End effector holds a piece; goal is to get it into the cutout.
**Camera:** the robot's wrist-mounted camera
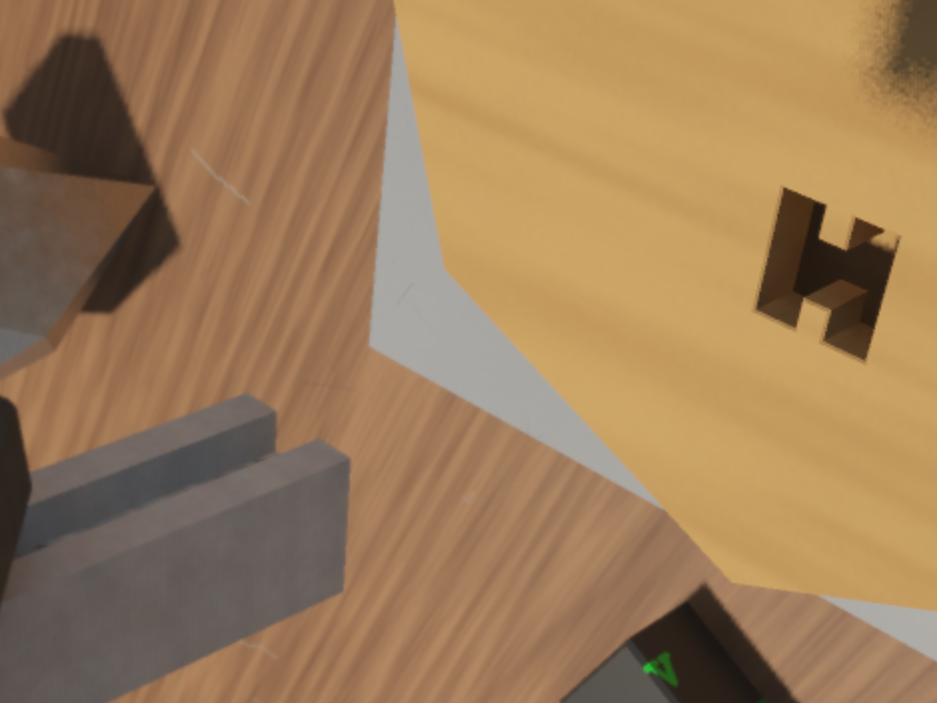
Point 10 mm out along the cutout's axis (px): (754, 309)
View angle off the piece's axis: 56.3°
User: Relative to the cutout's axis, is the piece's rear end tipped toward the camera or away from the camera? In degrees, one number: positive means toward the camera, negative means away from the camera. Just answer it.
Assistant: -2.5
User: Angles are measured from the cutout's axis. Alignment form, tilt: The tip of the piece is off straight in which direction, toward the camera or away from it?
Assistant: The tip is off straight by 2.5° toward the camera.
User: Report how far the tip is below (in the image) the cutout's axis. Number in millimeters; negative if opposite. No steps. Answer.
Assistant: -2.3
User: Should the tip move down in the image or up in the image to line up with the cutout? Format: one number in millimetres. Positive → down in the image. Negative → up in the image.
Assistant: +2.3
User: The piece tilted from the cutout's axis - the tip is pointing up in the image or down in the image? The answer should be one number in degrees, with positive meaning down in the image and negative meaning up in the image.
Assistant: +2.1
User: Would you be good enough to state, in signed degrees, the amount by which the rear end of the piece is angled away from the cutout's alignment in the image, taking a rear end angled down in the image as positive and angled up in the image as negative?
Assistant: -2.1°
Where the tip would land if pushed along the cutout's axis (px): (790, 259)
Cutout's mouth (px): (823, 275)
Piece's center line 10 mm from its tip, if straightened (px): (172, 550)
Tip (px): (295, 492)
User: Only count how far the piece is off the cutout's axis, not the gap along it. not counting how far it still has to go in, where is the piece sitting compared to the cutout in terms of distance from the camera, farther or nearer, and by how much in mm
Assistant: farther, 2.3 mm
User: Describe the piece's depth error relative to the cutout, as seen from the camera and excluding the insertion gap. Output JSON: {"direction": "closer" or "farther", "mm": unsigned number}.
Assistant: {"direction": "farther", "mm": 2.3}
